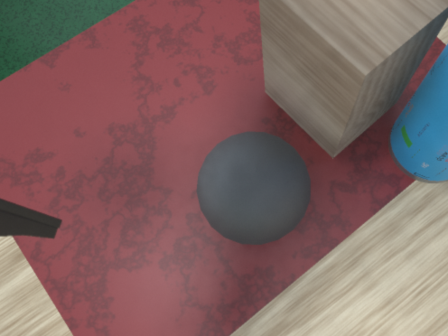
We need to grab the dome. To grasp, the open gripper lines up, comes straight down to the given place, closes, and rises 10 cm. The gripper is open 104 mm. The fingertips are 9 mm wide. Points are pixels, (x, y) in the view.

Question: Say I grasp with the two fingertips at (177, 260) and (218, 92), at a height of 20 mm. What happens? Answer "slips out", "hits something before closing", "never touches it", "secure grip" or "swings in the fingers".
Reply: slips out
